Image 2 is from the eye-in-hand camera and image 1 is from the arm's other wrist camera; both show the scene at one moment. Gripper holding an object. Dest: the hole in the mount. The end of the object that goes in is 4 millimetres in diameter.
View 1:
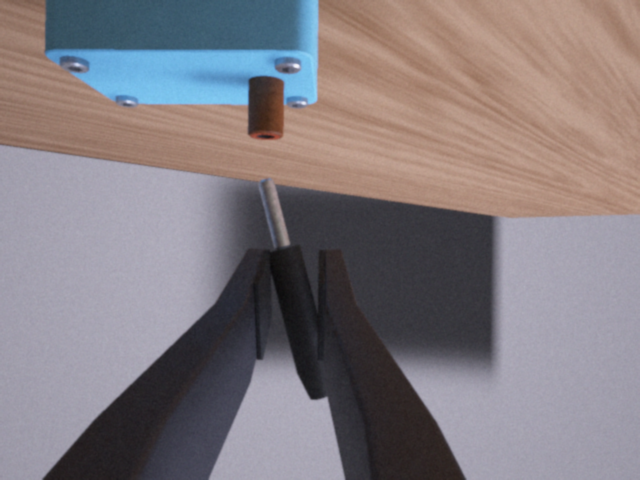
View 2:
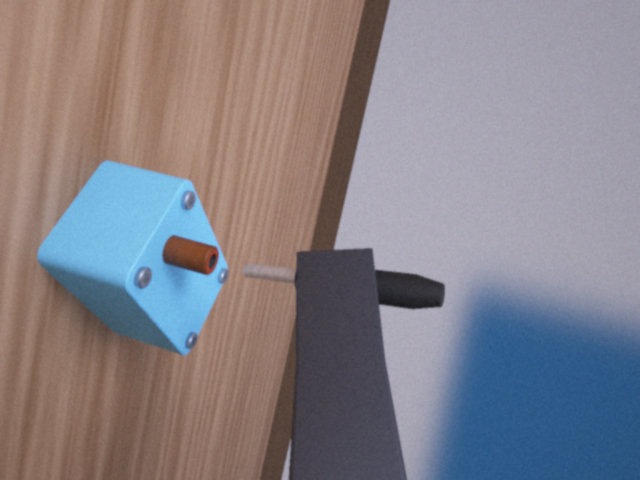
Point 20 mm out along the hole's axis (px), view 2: (275, 278)
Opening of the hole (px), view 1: (265, 136)
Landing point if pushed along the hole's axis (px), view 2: (212, 260)
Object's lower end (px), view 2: (246, 270)
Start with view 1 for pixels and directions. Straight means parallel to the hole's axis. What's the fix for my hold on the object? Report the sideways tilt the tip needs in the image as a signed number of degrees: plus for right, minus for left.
15°
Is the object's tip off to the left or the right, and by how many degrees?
The left, 15°
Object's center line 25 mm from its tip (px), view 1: (289, 275)
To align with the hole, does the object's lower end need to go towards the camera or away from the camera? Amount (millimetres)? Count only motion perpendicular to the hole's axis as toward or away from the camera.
0.1 mm towards
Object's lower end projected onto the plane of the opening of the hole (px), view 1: (265, 136)
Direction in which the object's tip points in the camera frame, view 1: [-0.25, -0.97, 0.00]
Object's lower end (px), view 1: (265, 179)
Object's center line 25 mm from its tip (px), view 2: (325, 280)
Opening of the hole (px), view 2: (212, 261)
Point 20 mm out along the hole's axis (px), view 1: (264, 215)
